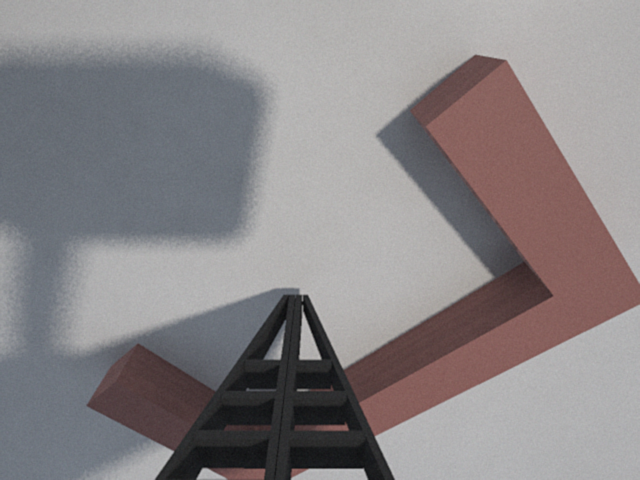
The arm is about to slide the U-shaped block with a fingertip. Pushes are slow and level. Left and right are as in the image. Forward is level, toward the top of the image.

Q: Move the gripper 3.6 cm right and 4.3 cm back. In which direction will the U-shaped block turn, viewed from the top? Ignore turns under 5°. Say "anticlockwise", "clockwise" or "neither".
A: neither
